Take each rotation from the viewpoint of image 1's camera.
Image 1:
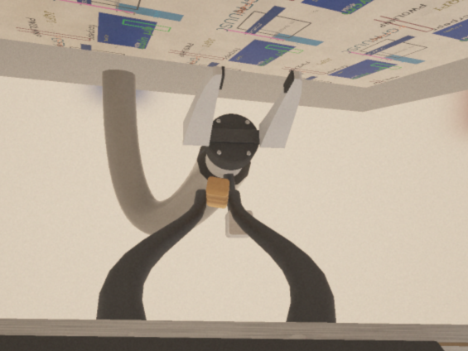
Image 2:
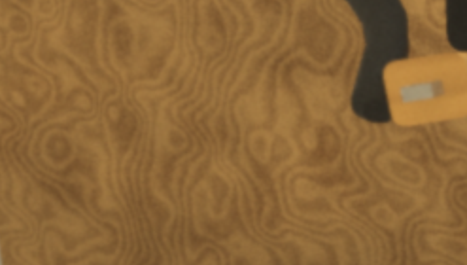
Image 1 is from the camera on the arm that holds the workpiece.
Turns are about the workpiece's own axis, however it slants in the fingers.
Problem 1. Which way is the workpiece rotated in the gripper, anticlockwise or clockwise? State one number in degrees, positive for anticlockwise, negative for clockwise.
-8
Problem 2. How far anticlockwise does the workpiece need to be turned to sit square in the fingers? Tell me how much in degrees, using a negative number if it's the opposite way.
+8
